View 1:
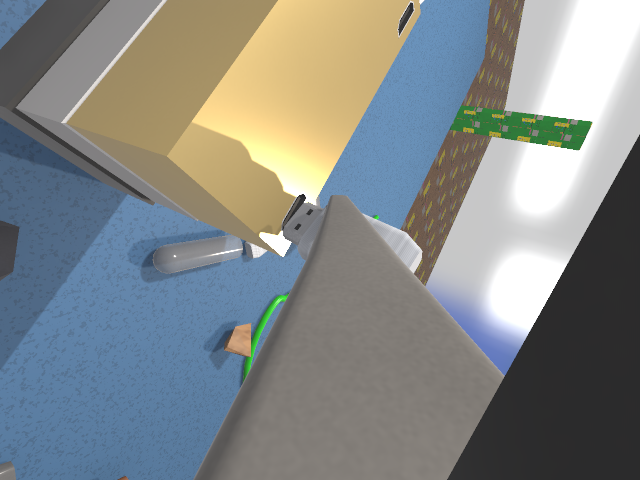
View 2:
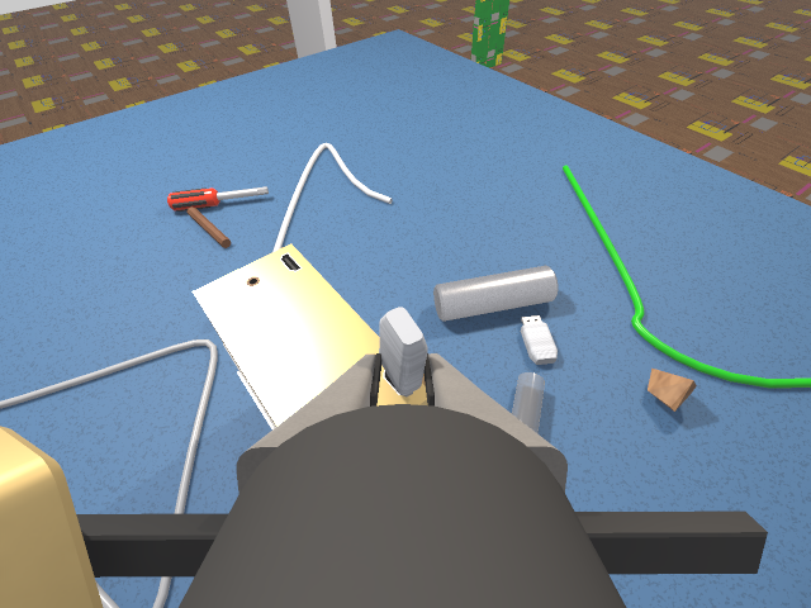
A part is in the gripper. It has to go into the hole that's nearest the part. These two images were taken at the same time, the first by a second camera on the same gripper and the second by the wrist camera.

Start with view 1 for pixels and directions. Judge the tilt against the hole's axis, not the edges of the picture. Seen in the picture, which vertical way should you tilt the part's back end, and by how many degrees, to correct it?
Up, 5.6°
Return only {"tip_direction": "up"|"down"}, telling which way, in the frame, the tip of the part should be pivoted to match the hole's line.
{"tip_direction": "down"}
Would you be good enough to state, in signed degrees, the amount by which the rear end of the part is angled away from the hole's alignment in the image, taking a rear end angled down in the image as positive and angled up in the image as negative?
+5.6°
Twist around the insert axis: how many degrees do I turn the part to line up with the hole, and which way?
8.3°, counterclockwise
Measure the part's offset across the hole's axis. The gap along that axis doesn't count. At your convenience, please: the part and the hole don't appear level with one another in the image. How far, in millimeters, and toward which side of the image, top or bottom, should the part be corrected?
Toward the top, 2 mm
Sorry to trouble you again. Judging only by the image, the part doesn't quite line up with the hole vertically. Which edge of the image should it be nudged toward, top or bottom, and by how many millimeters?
Top, 2 mm
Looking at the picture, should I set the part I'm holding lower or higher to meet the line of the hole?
higher
